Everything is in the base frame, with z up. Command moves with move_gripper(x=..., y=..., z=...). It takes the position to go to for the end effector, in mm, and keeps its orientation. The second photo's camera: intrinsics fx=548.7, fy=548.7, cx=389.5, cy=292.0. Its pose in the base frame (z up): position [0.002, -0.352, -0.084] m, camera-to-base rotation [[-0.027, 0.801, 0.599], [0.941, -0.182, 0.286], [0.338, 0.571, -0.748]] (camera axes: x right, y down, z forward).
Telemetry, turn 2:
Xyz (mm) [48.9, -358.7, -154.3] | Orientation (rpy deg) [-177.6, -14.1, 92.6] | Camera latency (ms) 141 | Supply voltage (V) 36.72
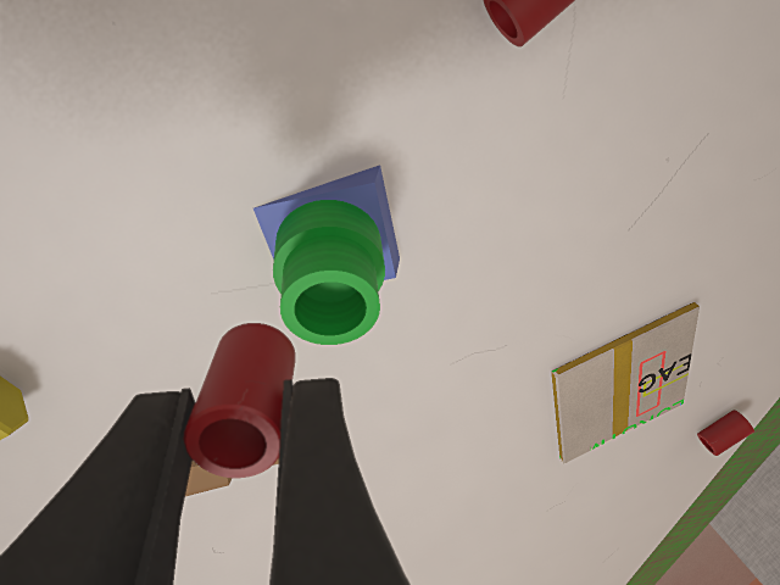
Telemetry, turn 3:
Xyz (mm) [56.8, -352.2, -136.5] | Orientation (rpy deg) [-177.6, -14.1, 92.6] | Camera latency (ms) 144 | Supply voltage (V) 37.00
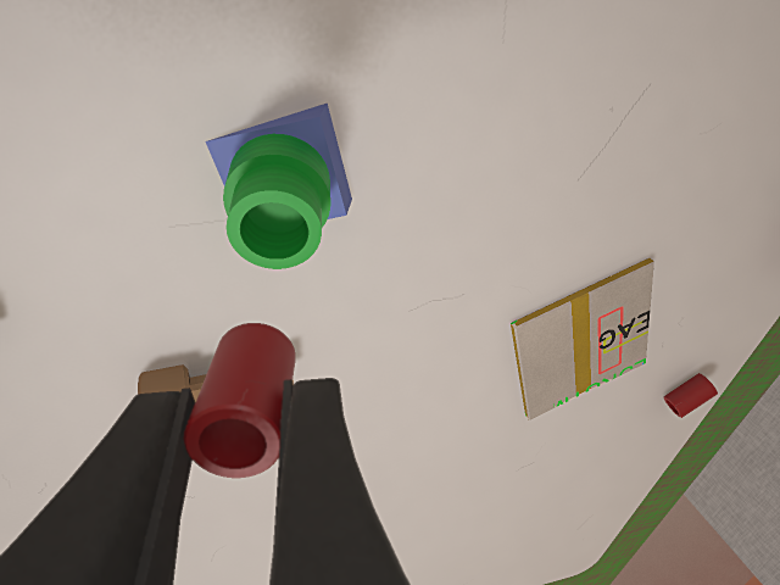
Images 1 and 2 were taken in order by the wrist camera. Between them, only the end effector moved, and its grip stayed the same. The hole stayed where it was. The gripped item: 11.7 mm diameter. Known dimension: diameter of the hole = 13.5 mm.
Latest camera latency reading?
144 ms

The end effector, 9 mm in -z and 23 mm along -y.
move_gripper(x=56.8, y=-375.2, z=-145.5)

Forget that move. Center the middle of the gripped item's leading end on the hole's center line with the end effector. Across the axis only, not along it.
move_gripper(x=57.3, y=-351.7, z=-136.4)
